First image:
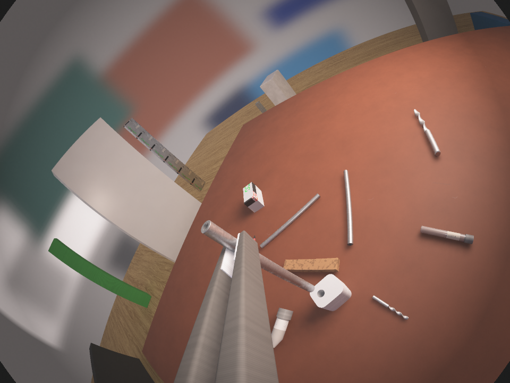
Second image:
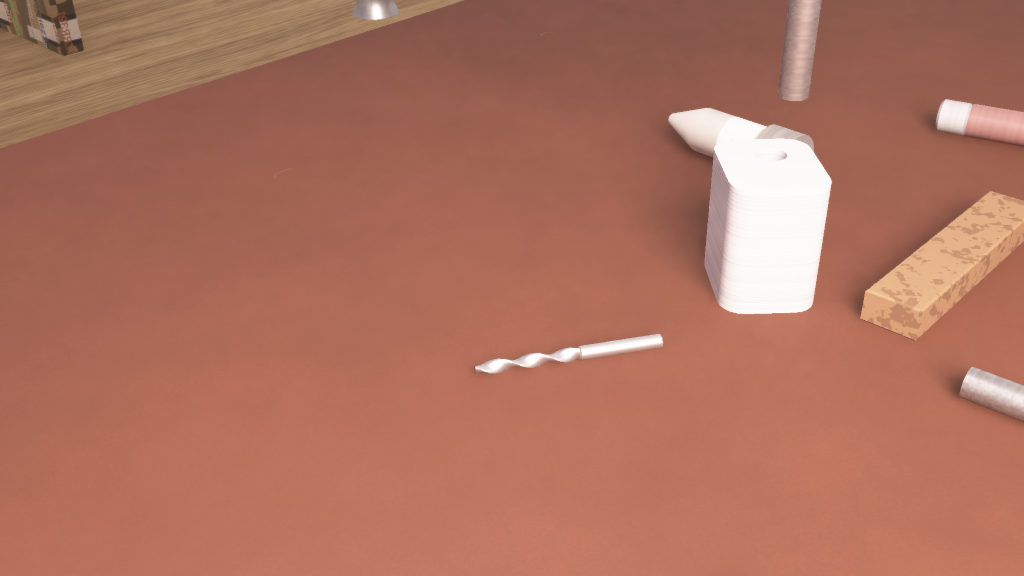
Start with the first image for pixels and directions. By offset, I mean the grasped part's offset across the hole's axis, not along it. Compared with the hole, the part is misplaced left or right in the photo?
Left
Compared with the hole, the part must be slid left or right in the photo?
Right
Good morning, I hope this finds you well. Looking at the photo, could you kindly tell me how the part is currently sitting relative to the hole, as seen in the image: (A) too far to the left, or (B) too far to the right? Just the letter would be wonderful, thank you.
A
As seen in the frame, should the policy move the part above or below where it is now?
Below
